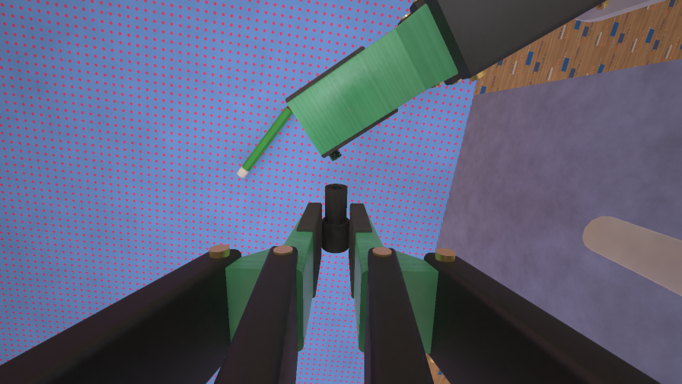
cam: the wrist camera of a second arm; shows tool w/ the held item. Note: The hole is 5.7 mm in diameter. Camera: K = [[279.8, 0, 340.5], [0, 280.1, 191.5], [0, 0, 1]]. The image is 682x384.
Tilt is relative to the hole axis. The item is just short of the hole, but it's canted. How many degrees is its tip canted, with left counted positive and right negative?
-32°
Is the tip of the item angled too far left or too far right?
Too far right
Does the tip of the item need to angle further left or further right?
Further left
